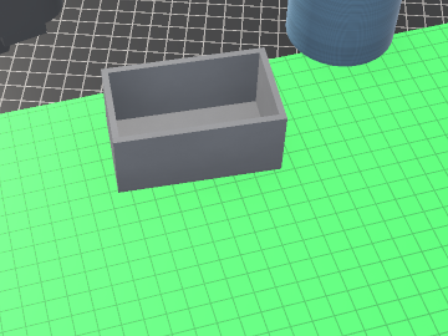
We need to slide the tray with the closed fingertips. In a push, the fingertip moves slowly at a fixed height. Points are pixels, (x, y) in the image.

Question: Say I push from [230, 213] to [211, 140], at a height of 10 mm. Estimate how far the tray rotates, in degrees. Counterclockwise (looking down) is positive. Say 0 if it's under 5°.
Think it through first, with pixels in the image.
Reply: In the image, it goes mostly up.
The center of mass is at [192, 124]. Projected to the push's height, it's at [192, 134].
The push's line passes right of the center of mass.
Pushing up, right of the center of mass, turns it counterclockwise.
Answer: 23
